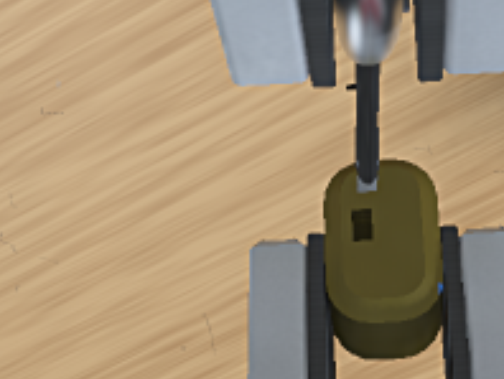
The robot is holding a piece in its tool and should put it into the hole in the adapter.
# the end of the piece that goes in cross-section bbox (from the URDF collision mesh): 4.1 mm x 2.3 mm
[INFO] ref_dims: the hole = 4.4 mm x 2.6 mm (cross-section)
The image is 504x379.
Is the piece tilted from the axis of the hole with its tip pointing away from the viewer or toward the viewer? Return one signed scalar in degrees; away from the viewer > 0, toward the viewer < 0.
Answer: -1
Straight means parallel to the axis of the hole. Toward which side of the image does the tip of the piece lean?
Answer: Left
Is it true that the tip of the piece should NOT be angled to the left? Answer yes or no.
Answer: yes
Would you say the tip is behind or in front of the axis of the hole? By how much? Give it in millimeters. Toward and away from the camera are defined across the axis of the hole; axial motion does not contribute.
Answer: 1 mm behind
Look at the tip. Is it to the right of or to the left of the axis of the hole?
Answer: right
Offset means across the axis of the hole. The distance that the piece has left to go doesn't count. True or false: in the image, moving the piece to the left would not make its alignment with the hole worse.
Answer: True
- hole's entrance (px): [362, 224]
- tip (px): [366, 176]
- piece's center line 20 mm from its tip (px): [367, 89]
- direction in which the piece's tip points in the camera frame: [-0.04, 0.53, 0.84]
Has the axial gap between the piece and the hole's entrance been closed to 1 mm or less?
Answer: no
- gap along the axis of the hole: 11 mm
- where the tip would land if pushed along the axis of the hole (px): [369, 216]
